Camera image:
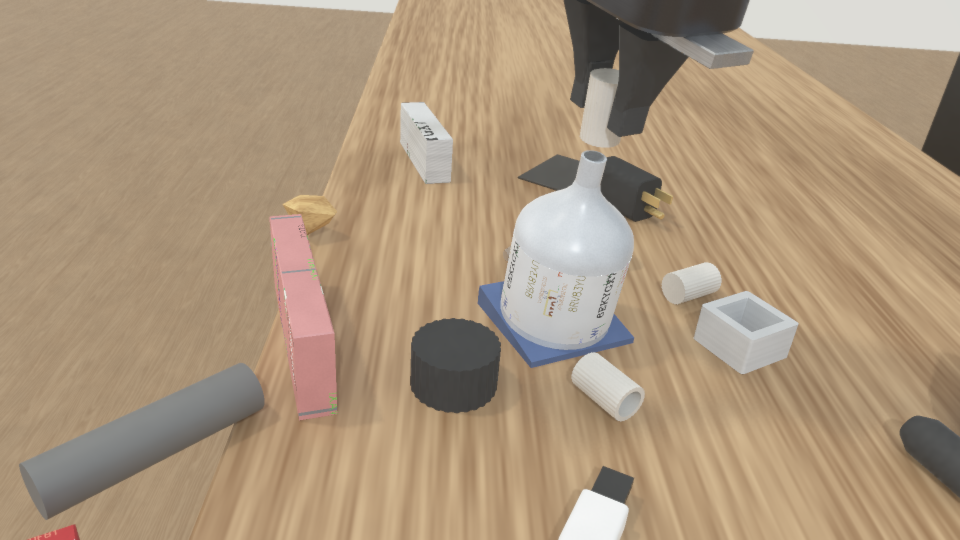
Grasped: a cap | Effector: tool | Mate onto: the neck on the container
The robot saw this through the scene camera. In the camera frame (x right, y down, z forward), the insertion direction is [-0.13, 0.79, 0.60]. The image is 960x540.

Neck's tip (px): (594, 156)
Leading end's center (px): (599, 138)
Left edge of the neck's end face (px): (581, 153)
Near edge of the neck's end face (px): (592, 162)
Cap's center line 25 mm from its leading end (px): (609, 86)
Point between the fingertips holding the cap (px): (605, 116)
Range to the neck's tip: 35.3 cm
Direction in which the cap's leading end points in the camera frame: [-0.08, 0.81, 0.58]
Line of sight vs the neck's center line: 63°
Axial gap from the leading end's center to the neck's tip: 8.8 mm
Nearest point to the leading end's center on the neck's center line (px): (598, 139)
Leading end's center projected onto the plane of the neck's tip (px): (595, 155)
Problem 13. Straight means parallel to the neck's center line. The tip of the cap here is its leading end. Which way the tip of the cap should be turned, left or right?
It should be turned to the left.
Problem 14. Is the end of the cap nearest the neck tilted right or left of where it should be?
right
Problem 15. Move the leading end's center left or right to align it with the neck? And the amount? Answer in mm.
Left, 0.5 mm
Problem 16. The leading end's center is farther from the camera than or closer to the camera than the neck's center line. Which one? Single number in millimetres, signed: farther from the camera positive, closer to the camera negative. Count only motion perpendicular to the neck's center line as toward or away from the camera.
1.4
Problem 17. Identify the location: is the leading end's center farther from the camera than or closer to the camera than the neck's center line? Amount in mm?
Farther, 1.4 mm
